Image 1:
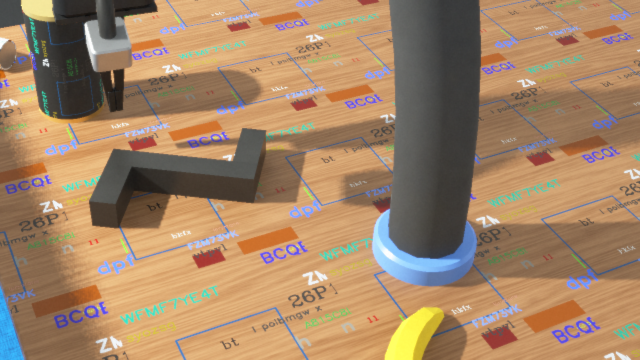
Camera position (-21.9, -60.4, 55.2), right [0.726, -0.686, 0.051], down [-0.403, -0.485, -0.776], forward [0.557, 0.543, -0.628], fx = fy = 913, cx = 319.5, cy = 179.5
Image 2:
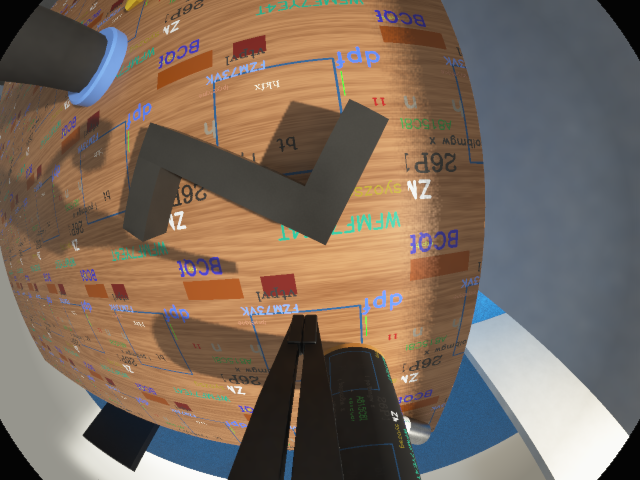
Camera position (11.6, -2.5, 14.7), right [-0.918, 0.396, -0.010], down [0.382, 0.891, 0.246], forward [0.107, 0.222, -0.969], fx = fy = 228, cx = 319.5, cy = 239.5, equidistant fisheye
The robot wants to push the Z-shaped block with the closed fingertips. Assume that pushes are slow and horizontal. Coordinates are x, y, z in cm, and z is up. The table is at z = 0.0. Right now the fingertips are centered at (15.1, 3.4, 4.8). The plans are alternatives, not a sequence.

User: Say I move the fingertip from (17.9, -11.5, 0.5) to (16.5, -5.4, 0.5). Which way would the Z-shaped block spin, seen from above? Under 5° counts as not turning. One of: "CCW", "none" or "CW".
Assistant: CCW

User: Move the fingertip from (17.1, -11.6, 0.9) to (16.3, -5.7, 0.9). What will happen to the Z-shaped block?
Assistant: It slides, and turns counterclockwise by about 10° (seen from above).
